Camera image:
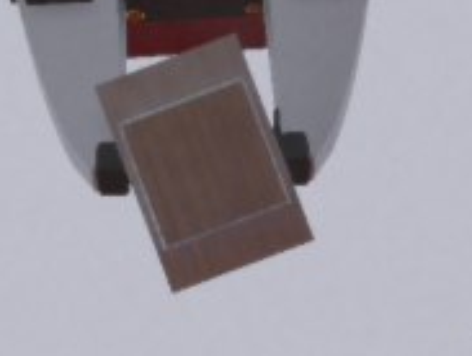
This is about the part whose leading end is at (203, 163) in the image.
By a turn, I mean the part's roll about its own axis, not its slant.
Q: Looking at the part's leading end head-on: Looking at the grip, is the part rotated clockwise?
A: no
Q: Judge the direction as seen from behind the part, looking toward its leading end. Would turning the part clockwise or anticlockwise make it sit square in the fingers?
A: anticlockwise
